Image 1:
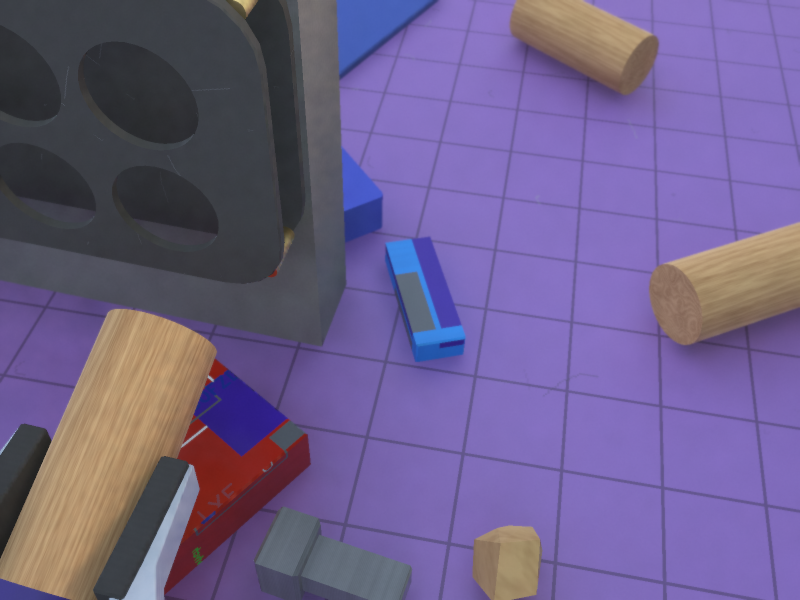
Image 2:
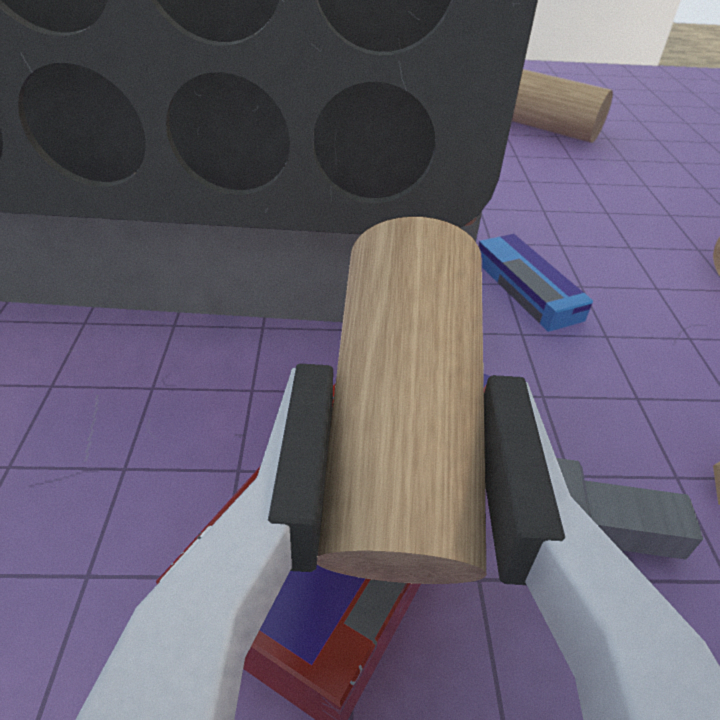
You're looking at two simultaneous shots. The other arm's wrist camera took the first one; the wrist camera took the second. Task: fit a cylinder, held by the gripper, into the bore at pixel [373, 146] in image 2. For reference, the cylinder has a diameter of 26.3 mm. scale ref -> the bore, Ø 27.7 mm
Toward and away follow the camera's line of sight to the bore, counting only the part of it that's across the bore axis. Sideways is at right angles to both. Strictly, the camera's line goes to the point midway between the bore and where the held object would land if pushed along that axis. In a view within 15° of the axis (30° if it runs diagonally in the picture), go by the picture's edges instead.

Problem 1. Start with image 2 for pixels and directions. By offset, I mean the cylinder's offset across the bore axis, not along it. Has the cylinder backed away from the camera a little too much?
Yes

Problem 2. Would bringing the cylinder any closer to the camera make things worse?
No
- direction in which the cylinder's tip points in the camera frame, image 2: [0.09, -0.87, 0.48]
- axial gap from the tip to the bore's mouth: 28.5 mm
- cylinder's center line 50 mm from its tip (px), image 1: (76,547)
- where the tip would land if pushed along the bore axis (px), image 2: (411,196)
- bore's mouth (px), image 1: (165,210)

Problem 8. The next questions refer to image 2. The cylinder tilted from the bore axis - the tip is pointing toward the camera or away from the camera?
toward
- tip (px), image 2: (415,262)
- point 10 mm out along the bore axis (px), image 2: (372,165)
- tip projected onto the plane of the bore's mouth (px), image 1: (209,250)
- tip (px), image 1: (162,334)

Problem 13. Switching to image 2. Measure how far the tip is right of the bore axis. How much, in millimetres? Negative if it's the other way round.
8.8

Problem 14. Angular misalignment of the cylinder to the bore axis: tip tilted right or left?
right

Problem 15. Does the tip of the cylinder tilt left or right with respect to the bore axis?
right
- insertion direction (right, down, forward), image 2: [0.04, -0.68, 0.74]
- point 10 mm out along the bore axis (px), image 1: (148,238)

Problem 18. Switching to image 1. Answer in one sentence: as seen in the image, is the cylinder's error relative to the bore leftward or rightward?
Its error is rightward.

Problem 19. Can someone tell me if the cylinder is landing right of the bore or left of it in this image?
It's landing right of it.
